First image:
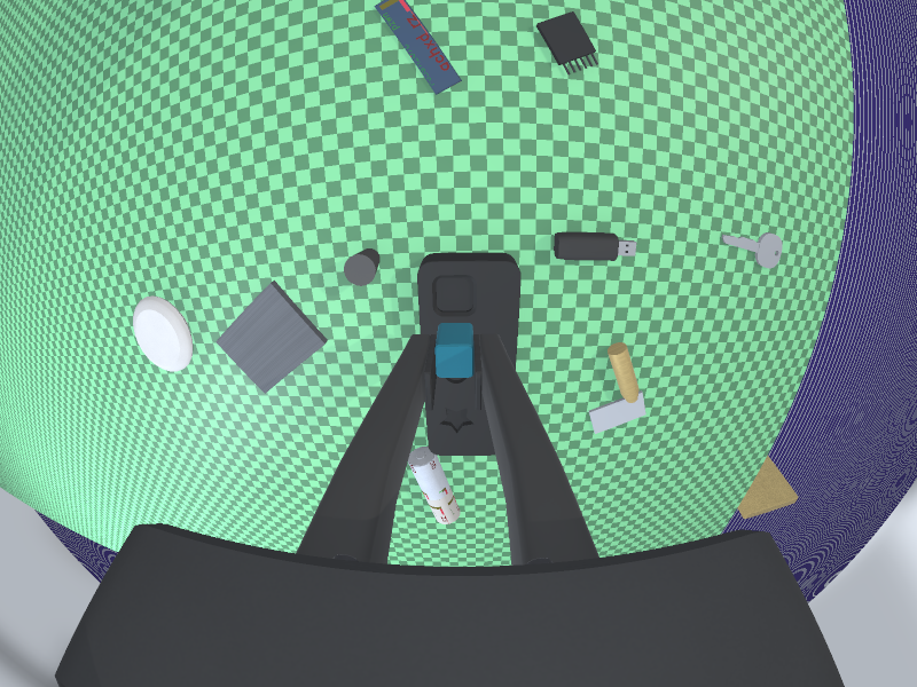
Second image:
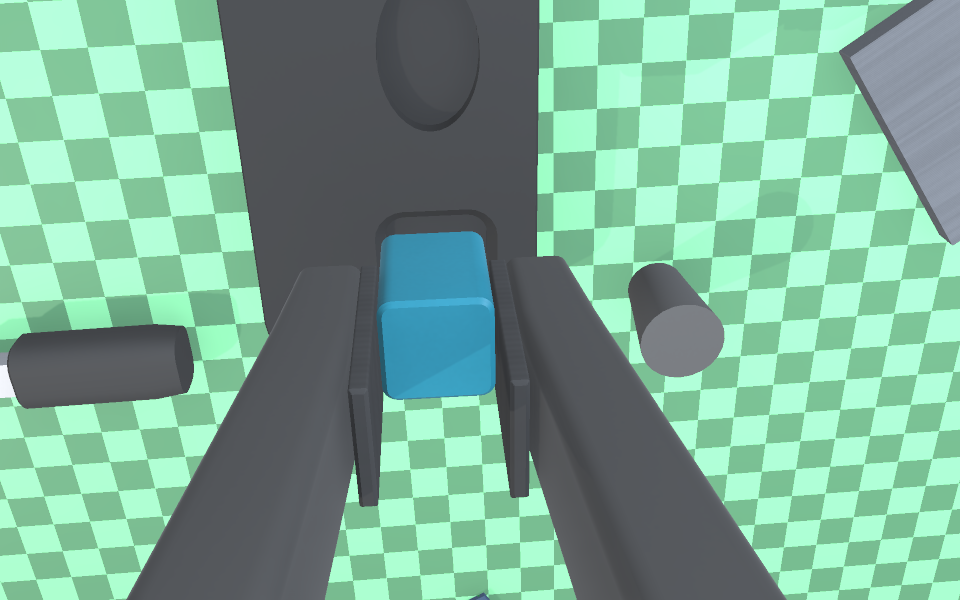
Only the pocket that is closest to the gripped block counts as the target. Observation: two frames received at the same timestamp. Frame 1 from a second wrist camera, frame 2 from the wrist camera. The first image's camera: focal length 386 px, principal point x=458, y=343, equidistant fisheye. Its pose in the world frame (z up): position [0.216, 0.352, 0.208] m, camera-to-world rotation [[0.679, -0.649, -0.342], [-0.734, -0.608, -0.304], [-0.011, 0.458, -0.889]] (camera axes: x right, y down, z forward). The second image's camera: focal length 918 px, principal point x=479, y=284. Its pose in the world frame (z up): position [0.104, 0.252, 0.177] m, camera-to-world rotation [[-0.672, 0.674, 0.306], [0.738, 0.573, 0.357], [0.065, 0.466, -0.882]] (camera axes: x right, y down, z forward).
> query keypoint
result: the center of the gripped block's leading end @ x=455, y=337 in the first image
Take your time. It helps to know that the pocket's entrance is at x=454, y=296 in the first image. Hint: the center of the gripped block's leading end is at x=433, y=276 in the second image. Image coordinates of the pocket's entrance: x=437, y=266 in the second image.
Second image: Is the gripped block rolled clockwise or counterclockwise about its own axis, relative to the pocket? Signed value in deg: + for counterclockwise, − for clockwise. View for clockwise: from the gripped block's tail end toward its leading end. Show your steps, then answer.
Across its leading end, its midline runs from x=388, y=279 to x=479, y=274
Matched to the pocket, that would run from x=388, y=279 to x=479, y=274
So it's rolled about 0°
Answer: 0

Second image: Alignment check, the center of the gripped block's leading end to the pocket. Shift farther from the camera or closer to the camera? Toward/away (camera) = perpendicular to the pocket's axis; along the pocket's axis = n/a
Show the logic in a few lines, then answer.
The second image: leading end at x=433, y=276, pocket at x=437, y=266
The first image: leading end at x=455, y=337, pocket at x=454, y=296
Let g be the gap along the axis, d the offset away from the second image's camera, and s the offset to the right in the second image
s ≈ -0.8 mm
In the second image it looks 1.7 mm out along the axis: 0.45 g + 0.89 d = 1.7
In the first image it looks 19.6 mm out along the axis: 0.35 g - 0.94 d + 0.07 s = 19.6
Solving: g = 26.0 mm, d = -11.2 mm
Answer: Farther

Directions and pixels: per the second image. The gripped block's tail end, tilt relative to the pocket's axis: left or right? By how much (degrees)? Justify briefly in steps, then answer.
Leading end at x=433, y=276
20 mm back along its center line: x=437, y=341
If it were straight, that would be at x=437, y=341
The difference has a component of 0.0 px right
At about 7.01 px/mm, that's 0.0 / 7.01 = 0.0 mm
Its tail end leans asin(0.0 / 20) = 0° that way
Answer: 0°

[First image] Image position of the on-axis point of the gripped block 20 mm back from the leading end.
x=454, y=358

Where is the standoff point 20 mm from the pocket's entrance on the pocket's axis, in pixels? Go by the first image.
x=453, y=310

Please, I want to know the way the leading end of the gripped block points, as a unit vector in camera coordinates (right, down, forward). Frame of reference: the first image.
[0.01, -0.46, 0.89]

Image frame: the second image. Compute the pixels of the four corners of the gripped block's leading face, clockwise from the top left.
x=384, y=237, x=478, y=233, x=480, y=314, x=391, y=318

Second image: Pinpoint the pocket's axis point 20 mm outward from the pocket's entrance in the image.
x=440, y=317

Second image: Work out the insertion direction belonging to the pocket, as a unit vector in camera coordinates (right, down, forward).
[-0.07, -0.47, 0.88]

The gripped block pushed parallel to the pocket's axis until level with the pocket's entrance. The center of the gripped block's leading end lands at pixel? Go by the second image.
x=430, y=212

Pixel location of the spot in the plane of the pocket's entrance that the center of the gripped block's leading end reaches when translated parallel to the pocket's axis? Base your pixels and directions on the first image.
x=456, y=316
